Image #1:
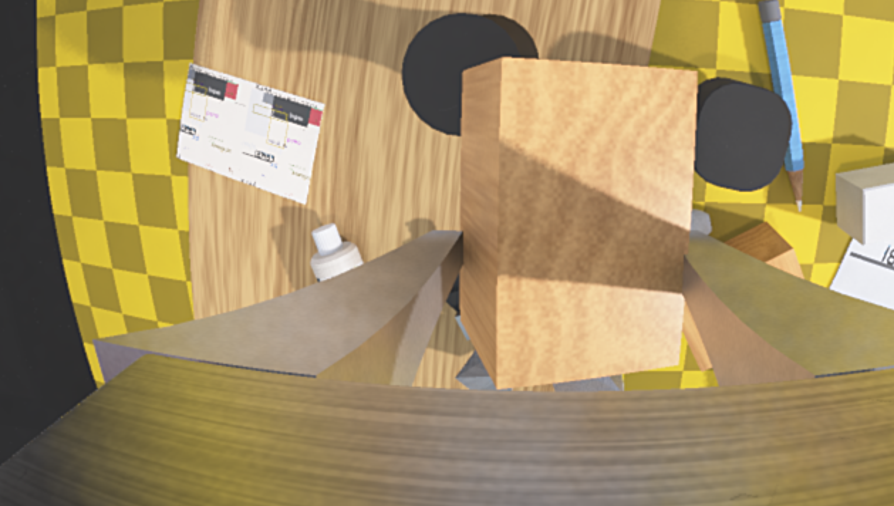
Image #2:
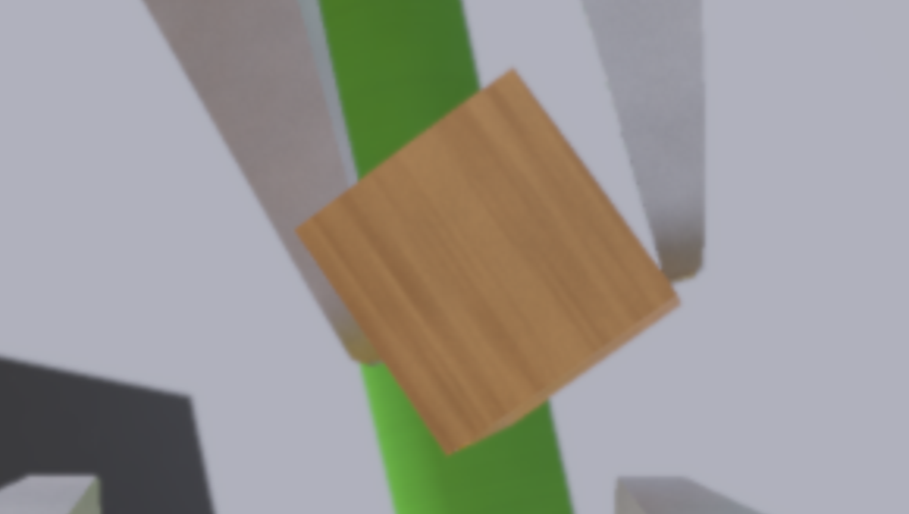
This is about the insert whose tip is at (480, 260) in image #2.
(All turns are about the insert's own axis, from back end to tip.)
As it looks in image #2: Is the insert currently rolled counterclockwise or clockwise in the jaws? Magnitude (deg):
counterclockwise, 19.9 deg
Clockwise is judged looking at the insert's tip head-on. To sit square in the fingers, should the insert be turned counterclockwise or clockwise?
clockwise
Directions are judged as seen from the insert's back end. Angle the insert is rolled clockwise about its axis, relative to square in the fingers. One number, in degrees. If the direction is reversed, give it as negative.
+19.9
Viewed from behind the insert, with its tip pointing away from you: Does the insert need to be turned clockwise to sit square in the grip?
no
